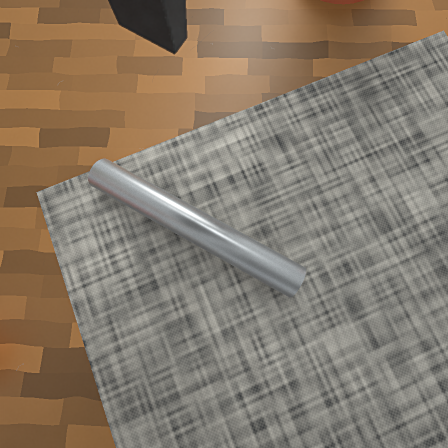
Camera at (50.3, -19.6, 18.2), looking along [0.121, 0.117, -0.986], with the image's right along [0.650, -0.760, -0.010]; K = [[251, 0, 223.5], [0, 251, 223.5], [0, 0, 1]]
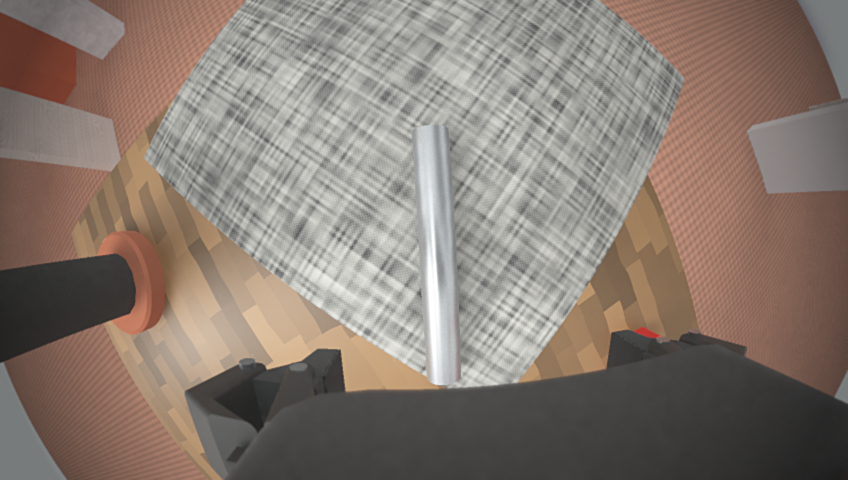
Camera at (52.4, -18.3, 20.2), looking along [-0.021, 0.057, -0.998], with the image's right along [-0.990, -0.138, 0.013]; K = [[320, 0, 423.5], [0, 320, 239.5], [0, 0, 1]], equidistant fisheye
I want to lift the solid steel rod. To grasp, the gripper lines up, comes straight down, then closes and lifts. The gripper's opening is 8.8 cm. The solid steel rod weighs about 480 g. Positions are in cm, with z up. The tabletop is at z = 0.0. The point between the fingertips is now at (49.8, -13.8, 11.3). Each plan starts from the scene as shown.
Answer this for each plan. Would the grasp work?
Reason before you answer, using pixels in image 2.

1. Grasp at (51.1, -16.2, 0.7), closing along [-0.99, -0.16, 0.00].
Open fingertips: (365, 259) and (506, 255)
Their height above the table: 0.7 cm
Way in: clear.
The fingers overlap it by 1.5 cm from their tips.
Width at the pads: 2.2 cm
Once gripped, the pads press on it head-on.
Weight: about 480 g
Center of mass: (438, 259), 0.0 cm horizontally from the middle of where it's gripped
The pads can hold that.
Answer: Yes.

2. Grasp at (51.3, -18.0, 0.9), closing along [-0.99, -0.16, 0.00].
Open fingertips: (364, 229) and (508, 226)
Their height above the table: 0.9 cm
Way in: clear.
The fingers overlap it by 1.3 cm from their tips.
Width at the pads: 2.2 cm
Once gripped, the pads press on it head-on.
Weight: about 480 g
Center of mass: (438, 259), 1.9 cm horizontally from the middle of where it's gripped
The pads can hold that.
Answer: Yes.

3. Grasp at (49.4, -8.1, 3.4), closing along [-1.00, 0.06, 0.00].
Open fingertips: (374, 385) and (516, 405)
Their height above the table: 3.4 cm
Way in: clear.
Between the pads: nothing. They close 1.1 cm short of it.
Answer: No.

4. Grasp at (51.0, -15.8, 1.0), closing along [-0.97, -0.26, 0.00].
Open fingertips: (367, 272) and (508, 255)
Their height above the table: 1.0 cm
Way in: clear.
The fingers overlap it by 1.3 cm from their tips.
Width at the pads: 2.3 cm
Once gripped, the pads press on it head-on.
Weight: about 480 g
Center of mass: (438, 259), 0.4 cm horizontally from the middle of where it's gripped
The pads can hold that.
Answer: Yes.

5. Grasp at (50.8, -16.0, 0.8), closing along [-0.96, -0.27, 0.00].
Open fingertips: (369, 271) and (510, 251)
Their height above the table: 0.8 cm
Way in: clear.
The fingers overlap it by 1.4 cm from their tips.
Width at the pads: 2.3 cm
Once gripped, the pads press on it head-on.
Weight: about 480 g
Center of mass: (438, 259), 0.2 cm horizontally from the middle of where it's gripped
The pads can hold that.
Answer: Yes.
